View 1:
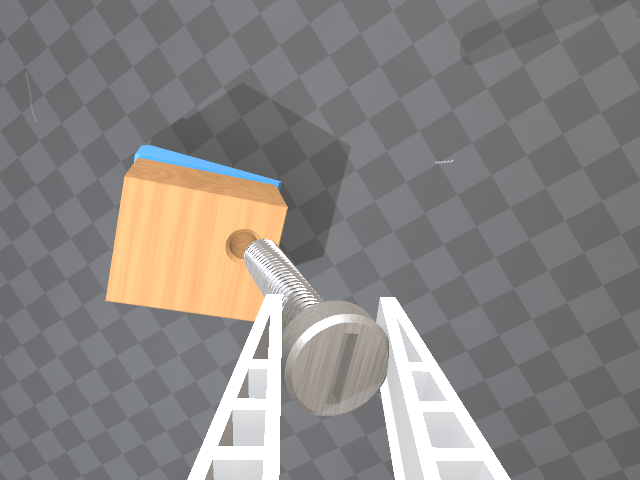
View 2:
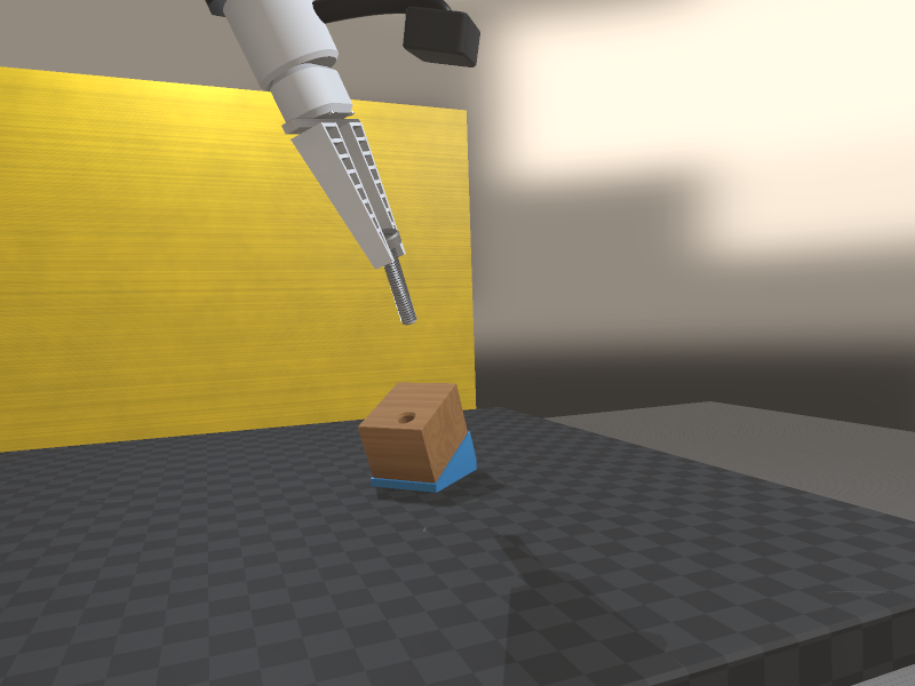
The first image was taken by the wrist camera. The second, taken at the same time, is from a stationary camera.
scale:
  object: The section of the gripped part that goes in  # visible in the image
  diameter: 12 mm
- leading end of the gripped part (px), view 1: [261, 256]
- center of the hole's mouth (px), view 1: [244, 246]
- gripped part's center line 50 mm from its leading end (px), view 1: [311, 326]
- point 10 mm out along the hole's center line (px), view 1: [245, 253]
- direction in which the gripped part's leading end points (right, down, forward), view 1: [-0.31, -0.30, 0.90]
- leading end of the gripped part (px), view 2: [409, 321]
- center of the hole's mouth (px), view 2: [405, 417]
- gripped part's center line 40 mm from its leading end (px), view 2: [394, 273]
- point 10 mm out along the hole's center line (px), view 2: [402, 406]
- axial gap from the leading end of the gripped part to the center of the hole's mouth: 82.1 mm
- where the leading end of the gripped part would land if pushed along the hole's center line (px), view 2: [433, 415]
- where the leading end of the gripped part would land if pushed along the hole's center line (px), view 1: [244, 196]

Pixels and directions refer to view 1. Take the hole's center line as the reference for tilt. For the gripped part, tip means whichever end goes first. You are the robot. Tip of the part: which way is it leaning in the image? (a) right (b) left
b

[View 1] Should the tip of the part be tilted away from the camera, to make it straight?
Yes

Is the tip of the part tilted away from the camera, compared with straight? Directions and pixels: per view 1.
No

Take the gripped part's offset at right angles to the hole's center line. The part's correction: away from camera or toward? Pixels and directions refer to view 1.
Away from the camera.

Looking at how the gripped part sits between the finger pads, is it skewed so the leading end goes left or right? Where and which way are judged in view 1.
left

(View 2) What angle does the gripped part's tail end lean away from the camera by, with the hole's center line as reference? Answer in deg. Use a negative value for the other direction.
-7

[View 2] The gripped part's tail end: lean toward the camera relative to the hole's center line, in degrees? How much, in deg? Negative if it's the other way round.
7
